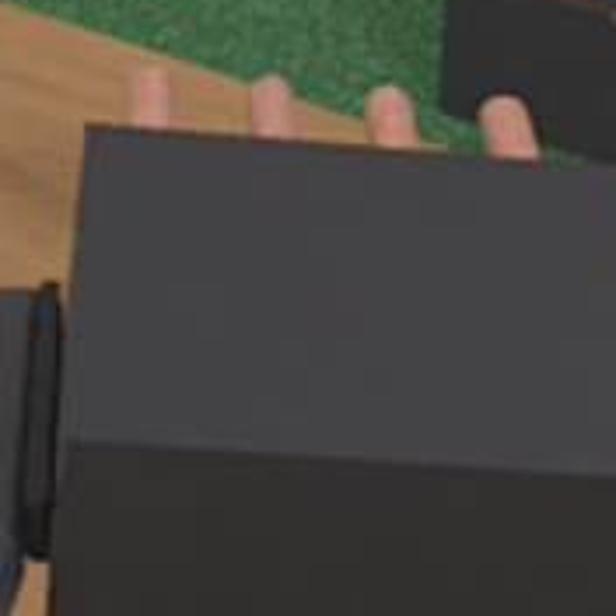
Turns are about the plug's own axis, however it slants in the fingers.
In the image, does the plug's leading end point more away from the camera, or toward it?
away

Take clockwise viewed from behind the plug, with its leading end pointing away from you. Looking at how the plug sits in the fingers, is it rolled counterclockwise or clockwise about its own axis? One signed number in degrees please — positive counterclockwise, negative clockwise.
-7

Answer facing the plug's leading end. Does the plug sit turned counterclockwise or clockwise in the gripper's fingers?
counterclockwise

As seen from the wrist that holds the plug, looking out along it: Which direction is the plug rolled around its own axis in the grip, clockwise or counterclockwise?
clockwise

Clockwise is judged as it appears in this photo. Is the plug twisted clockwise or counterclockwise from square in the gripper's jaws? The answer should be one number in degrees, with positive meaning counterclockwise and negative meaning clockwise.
-7
